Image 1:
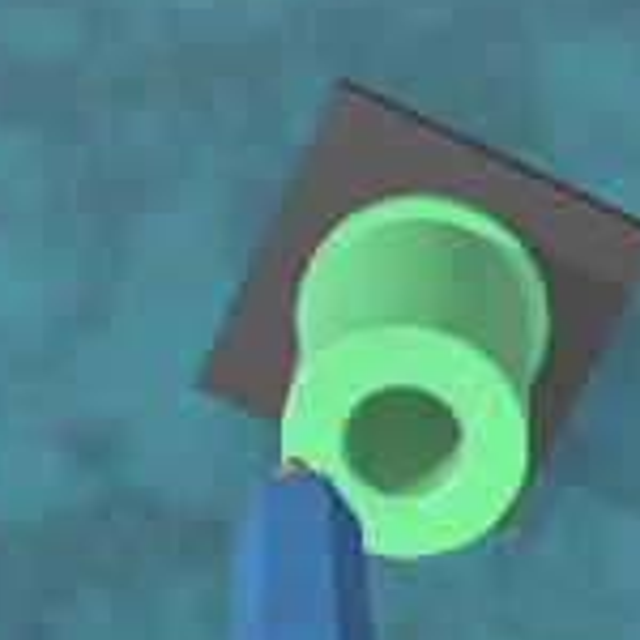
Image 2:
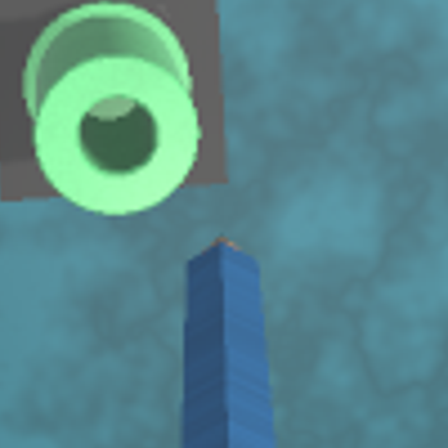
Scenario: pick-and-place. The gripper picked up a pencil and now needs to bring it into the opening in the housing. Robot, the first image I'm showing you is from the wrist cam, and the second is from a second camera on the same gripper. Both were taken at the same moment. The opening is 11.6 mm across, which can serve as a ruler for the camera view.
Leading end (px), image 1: (294, 461)
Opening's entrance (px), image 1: (404, 445)
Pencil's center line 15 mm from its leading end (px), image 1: (297, 533)
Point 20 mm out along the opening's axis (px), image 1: (393, 527)
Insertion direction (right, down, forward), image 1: [0.09, -0.27, 0.96]
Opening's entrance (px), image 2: (116, 136)
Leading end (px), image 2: (221, 239)
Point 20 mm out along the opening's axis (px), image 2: (123, 170)
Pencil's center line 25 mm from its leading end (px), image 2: (224, 318)
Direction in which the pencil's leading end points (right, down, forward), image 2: [-0.02, -0.27, 0.96]
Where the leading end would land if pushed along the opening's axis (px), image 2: (197, 174)
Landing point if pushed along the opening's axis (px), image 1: (326, 334)
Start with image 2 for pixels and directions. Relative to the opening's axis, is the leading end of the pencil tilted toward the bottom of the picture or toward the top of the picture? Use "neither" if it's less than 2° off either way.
Up
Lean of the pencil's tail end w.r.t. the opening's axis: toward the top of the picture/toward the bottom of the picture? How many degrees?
3° down
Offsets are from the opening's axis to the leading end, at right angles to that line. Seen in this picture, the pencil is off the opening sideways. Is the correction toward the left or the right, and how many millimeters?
Toward the left, 12.0 mm
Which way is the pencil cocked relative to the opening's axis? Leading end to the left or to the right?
Right
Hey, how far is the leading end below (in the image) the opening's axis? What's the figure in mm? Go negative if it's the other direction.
+6.3
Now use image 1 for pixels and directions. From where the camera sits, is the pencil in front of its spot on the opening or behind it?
in front
